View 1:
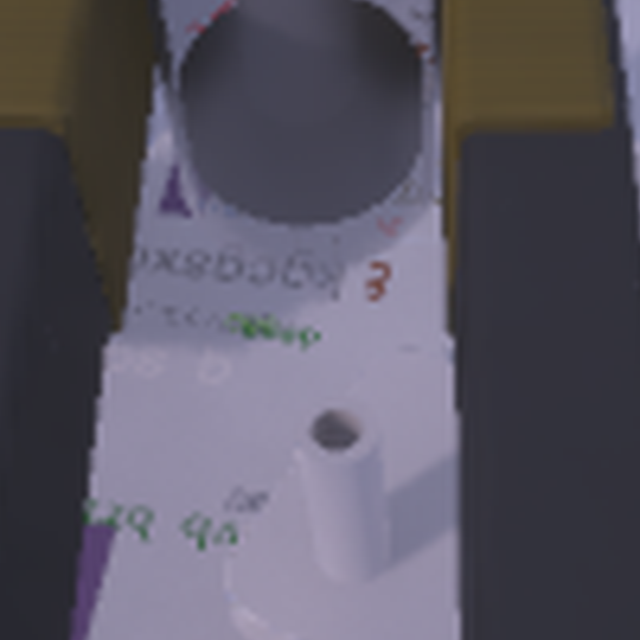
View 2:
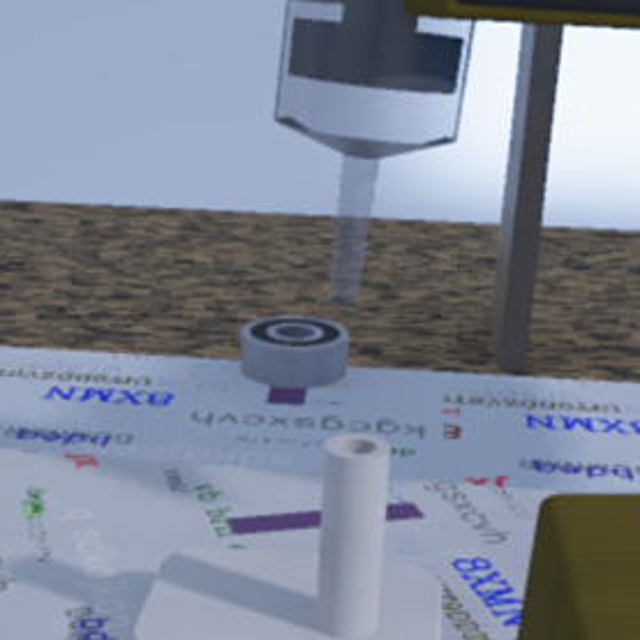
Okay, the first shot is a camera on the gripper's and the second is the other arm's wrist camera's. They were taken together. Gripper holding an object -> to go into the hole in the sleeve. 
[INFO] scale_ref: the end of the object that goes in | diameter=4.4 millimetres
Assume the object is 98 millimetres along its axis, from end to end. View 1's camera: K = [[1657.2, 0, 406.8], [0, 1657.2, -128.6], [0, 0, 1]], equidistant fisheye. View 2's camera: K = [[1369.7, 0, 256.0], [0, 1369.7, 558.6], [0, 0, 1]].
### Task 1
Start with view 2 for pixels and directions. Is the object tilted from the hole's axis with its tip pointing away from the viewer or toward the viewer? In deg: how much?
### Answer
5° toward
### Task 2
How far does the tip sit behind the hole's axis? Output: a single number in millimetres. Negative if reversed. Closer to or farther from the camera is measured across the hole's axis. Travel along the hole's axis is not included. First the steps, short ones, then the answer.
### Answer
View 2: tip at [342, 300], hole at [357, 446]
View 1: tip at [320, 287], hole at [336, 430]
Let g be the gap along the axis, d the offset away from view 2's camera, and s the offset to the right in view 2
s ≈ -2.9 mm
In view 2 it looks 17.7 mm out along the axis: 0.93 g + 0.38 d = 17.7
In view 1 it looks 0.3 mm across the axis (right is positive): 0.82 d - 0.57 s = 0.3
Solving: g = 19.7 mm, d = -1.6 mm
Answer: -1.6
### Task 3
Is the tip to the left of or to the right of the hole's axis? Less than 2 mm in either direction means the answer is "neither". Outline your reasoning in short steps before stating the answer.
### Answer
Tip at [342, 300], hole at [357, 446]
Gap along the axis ≈ 19.8 mm
Pushed straight in, it lands at [334, 449]
Its miss has a component of 22.5 px to the left
Scale that way ≈ 7.7 px/mm
Offset = 22.5 / 7.7 = 2.9 mm
Answer: left
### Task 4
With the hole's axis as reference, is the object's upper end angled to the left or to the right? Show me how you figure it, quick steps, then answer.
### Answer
Tip at [342, 300]
30 mm back along its center line: [376, 41]
If it were straight, that would be at [356, 41]
The difference has a component of 20.7 px to the right
At about 8.79 px/mm, that's 20.7 / 8.79 = 2.4 mm
Its upper end leans asin(2.4 / 30) = 5° that way, so its tip points to the left
Answer: right
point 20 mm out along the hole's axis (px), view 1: [320, 315]
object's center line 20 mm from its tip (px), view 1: [309, 165]
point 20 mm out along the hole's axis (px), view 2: [366, 296]
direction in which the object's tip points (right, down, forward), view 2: [-0.11, 0.92, 0.38]
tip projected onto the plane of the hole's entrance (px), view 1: [335, 402]
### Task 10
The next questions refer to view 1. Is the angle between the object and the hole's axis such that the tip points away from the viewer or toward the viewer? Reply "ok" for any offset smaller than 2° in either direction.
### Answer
away
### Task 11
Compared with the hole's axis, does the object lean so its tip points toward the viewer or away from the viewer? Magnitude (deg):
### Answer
6° away
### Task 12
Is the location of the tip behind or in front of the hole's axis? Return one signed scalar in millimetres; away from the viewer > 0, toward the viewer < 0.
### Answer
3.3
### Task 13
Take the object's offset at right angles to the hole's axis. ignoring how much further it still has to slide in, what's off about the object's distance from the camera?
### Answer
it's too far
